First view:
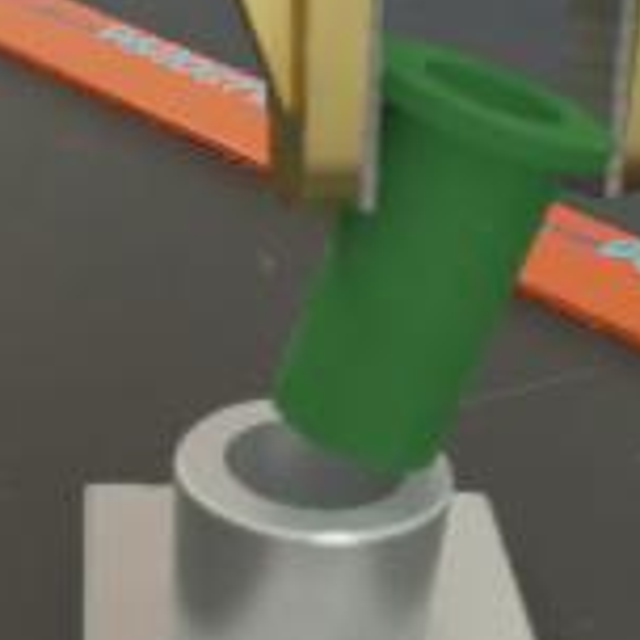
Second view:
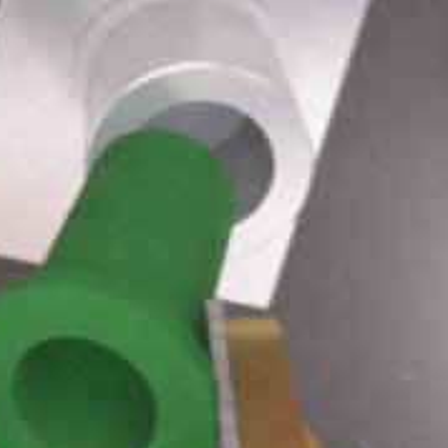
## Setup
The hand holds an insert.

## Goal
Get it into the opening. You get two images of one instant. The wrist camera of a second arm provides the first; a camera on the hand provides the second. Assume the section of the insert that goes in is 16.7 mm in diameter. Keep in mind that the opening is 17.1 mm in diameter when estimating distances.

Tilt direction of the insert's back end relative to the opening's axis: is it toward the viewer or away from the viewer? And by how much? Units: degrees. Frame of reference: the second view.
Toward, 3 degrees
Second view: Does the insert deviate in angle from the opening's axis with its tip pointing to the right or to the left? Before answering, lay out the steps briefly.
Tip at (162, 197)
30 mm back along its center line: (88, 388)
If it were straight, that would be at (186, 399)
The difference has a component of 95.7 px to the left
At about 11.83 px/mm, that's 95.7 / 11.83 = 8.1 mm
Its back end leans asin(8.1 / 30) = 16° that way, so its tip points to the right
So: Right
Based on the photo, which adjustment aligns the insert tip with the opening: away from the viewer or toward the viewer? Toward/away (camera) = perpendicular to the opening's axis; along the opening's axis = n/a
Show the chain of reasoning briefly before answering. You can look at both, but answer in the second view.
The second view: tip at (162, 197), opening at (199, 169)
The first view: tip at (354, 424), opening at (314, 462)
Let g be the gap along the axis, d the offset away from the second view's camera, and s the offset to the right in the second view
s ≈ -4.6 mm
In the second view it looks 2.3 mm out along the axis: 0.53 g + 0.85 d + 0.03 s = 2.3
In the first view it looks 3.8 mm out along the axis: 0.87 g + 0.42 d - 0.25 s = 3.8
Solving: g = 2.4 mm, d = 1.4 mm
So: Toward
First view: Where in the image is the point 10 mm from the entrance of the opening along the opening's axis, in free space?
(326, 364)
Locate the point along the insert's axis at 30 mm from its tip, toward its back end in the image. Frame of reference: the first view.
(486, 111)
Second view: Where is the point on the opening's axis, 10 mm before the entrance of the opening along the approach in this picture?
(208, 221)
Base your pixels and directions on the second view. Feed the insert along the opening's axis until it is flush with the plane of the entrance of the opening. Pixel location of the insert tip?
(160, 184)
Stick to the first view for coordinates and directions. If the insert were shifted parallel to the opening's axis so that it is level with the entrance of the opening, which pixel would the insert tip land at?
(351, 447)
